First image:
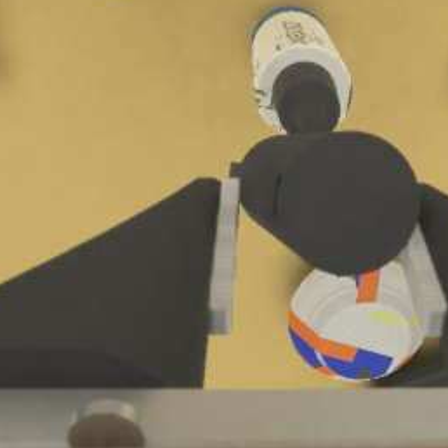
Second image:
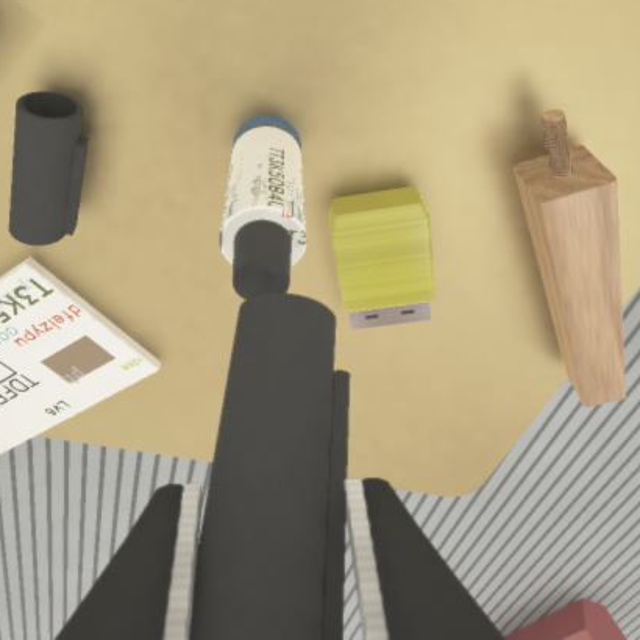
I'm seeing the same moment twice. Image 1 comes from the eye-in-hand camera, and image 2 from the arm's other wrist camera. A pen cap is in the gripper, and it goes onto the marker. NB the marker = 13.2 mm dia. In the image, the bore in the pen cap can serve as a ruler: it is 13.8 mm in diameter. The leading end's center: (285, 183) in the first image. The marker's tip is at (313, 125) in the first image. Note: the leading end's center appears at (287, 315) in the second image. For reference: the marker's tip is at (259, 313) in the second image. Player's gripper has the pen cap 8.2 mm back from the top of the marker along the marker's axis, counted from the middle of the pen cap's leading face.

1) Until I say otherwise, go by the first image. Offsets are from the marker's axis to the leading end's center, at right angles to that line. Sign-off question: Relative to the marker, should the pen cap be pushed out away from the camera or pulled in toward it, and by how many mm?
In toward the camera, 6.5 mm

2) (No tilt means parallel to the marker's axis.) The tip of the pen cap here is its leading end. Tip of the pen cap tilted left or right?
Left

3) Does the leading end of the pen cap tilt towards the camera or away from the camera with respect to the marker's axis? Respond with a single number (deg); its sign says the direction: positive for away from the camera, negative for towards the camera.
17

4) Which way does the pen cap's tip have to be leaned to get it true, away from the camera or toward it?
Toward
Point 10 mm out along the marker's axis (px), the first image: (318, 143)
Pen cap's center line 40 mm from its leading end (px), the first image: (343, 202)
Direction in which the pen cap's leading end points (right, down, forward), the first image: [-0.23, -0.11, 0.97]
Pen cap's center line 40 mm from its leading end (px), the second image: (254, 618)
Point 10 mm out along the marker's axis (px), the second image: (257, 355)
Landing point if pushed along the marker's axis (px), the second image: (286, 281)
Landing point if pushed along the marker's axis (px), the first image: (282, 166)

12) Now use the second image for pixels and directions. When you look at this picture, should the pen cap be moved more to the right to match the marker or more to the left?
left
